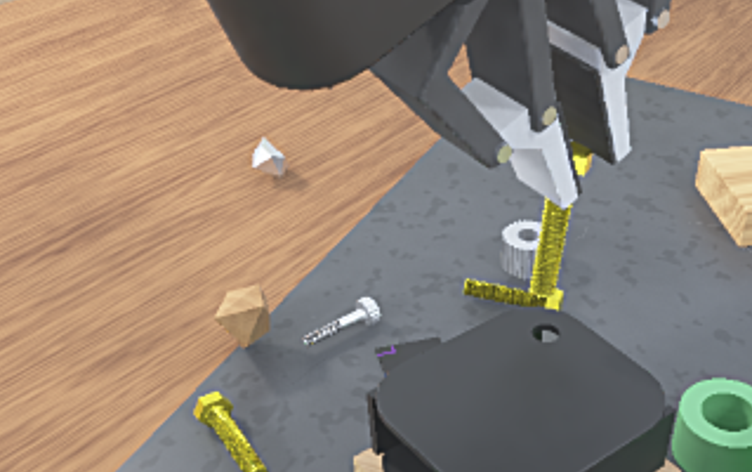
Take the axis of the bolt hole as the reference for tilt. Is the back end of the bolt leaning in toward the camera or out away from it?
away
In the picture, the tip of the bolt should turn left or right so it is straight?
right
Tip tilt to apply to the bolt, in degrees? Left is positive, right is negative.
-6°
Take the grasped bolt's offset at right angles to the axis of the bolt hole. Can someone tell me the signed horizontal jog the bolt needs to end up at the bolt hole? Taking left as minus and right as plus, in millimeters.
+2.1 mm
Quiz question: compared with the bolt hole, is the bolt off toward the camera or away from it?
Away from it
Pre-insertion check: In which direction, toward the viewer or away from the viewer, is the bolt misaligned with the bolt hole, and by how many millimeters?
Away from the viewer, 2.3 mm
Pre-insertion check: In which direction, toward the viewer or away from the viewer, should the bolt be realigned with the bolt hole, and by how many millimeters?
Toward the viewer, 2.3 mm
